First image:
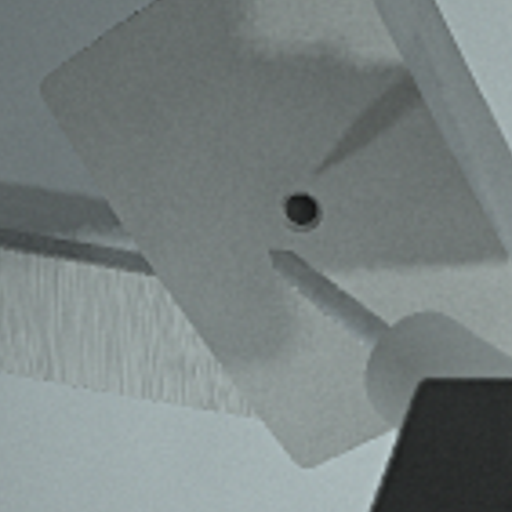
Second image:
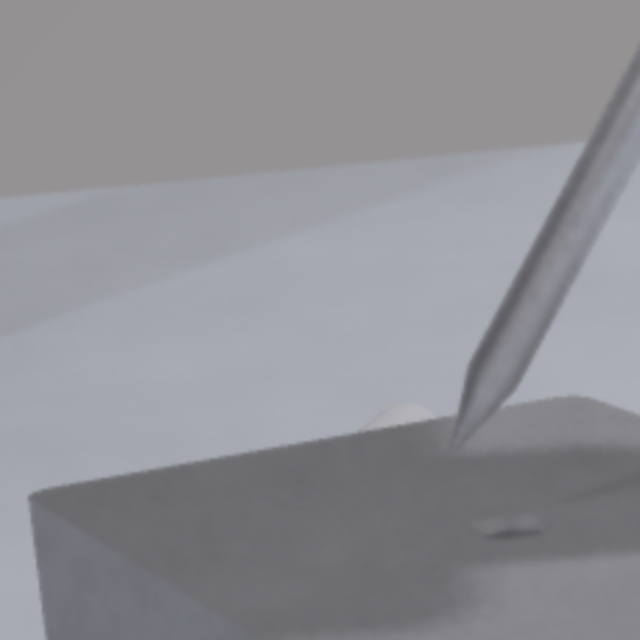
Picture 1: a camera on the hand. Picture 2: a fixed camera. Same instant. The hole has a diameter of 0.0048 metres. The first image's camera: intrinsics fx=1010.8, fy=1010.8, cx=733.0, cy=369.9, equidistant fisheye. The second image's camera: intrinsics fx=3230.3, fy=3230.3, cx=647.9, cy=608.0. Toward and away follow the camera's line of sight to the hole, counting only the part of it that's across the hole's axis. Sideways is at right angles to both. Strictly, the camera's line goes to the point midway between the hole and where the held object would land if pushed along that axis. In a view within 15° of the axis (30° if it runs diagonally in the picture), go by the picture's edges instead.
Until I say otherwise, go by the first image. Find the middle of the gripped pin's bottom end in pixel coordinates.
[270, 251]
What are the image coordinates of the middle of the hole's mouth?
[300, 211]
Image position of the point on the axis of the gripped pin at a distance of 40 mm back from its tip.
[410, 362]
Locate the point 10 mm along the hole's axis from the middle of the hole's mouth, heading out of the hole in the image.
[288, 240]
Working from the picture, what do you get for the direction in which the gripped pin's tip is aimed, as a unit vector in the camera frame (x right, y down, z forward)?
[-0.71, -0.38, 0.59]
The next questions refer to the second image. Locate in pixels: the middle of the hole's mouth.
[513, 526]
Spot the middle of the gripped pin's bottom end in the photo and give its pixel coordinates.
[453, 448]
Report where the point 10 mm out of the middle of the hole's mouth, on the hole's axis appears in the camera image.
[501, 387]
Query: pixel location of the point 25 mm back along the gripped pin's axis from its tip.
[627, 126]
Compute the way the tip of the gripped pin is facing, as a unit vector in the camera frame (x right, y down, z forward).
[-0.48, 0.86, 0.19]
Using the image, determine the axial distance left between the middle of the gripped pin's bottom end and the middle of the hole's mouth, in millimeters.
6.6 mm
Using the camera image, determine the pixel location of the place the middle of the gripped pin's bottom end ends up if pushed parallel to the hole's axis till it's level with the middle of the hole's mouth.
[461, 541]
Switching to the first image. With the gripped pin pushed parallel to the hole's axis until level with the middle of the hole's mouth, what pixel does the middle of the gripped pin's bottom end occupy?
[278, 231]
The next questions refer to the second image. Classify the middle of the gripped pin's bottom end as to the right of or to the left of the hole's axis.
Left
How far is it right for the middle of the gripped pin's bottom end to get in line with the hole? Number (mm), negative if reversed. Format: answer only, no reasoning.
3.6
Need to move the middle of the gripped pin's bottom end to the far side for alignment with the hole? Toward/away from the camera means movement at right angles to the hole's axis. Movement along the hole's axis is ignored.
Yes
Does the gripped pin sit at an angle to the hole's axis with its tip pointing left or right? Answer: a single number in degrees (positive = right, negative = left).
-33
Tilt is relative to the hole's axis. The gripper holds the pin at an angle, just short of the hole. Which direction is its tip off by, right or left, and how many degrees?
Left, 33 degrees
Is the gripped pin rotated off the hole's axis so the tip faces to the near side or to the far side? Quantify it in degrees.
Near side, 2 degrees
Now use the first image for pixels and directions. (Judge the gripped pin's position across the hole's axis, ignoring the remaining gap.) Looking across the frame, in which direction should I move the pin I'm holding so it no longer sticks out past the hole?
To the right.
